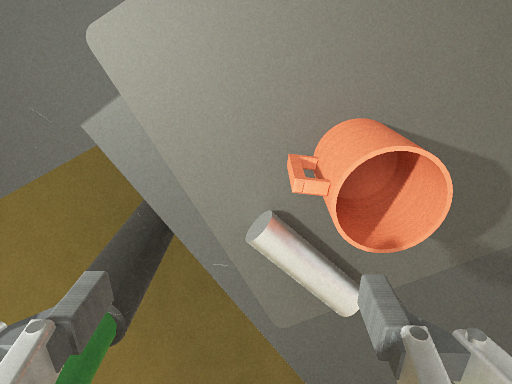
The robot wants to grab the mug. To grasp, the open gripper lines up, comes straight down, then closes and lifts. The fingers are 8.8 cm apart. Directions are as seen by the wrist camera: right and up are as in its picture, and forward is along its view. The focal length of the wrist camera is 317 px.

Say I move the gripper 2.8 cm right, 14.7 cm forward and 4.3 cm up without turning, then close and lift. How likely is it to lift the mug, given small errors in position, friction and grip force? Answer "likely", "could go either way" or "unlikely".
could go either way
